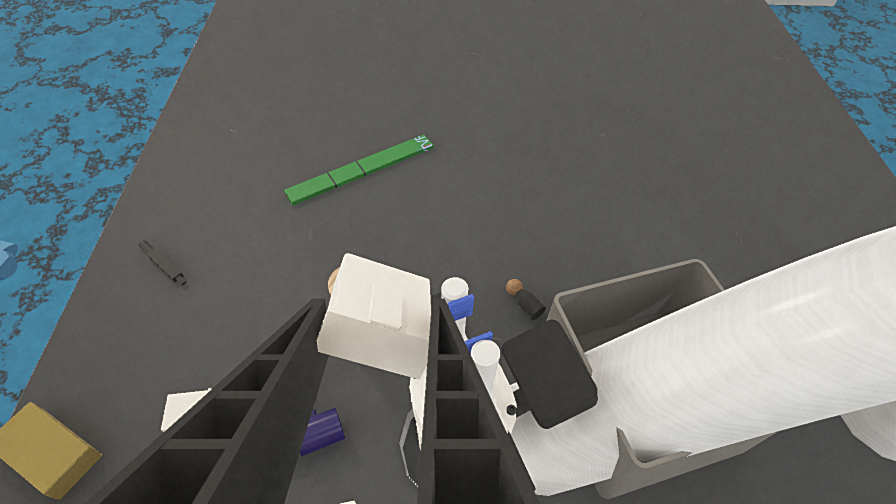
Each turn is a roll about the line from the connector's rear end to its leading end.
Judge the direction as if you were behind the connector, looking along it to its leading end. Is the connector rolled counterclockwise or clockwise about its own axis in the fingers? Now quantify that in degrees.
Clockwise, 22°
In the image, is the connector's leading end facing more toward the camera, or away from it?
Away
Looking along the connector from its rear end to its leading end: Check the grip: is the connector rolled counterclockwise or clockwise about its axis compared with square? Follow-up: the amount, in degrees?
Clockwise, 22°
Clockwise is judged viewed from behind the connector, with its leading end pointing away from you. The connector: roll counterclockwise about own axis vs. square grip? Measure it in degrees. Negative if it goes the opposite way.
-22
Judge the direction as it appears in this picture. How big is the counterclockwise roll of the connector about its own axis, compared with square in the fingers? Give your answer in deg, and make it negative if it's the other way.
-22
